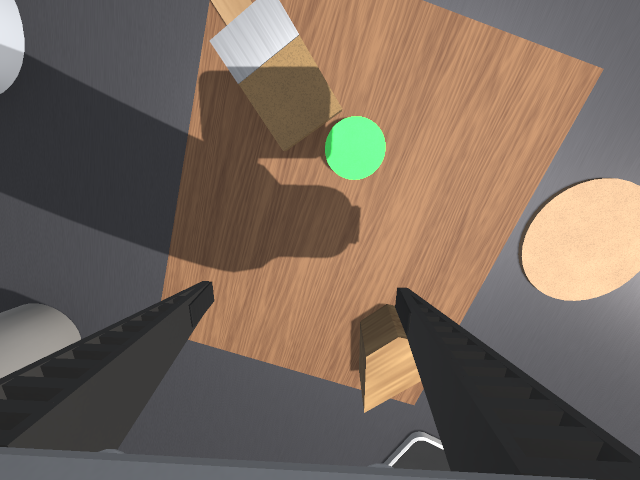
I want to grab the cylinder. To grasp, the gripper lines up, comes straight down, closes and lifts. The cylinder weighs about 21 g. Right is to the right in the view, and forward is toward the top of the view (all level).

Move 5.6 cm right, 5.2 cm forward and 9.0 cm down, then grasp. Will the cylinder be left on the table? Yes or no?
Yes

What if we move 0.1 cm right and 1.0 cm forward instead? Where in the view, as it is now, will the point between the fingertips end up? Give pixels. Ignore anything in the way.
(304, 273)

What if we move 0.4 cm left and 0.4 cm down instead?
(296, 289)

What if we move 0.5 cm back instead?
(303, 306)

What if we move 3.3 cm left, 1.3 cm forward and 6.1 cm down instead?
(258, 224)
